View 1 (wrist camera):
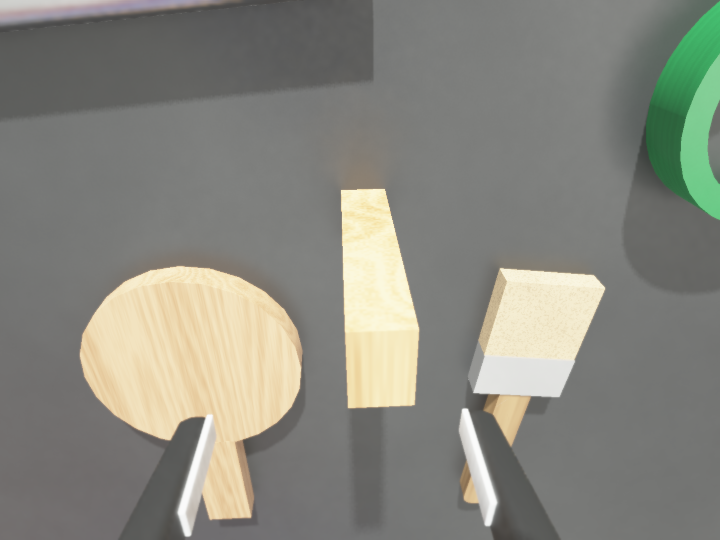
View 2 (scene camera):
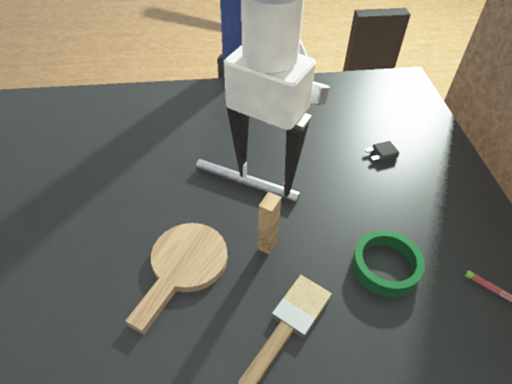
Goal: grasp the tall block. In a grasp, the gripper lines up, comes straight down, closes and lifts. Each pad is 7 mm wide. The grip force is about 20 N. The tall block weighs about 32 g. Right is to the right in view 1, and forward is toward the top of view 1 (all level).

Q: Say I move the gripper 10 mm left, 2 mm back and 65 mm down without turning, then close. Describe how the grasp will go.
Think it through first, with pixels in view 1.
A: Open fingertips: (227, 282) and (390, 280)
Their height above the table: 57 mm
Way in: a finger hits the tall block at (407, 355).
Answer: A finger hits the tall block on the way in.

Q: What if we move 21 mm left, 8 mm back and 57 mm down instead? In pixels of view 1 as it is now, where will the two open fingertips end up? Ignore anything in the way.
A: (193, 310) and (361, 308)

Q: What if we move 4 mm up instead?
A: (211, 438) and (464, 432)

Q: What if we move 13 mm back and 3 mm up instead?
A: (221, 470) and (457, 464)

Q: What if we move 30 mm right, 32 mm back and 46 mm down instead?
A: (343, 381) and (504, 378)

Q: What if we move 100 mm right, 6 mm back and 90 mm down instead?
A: (514, 253) and (650, 252)
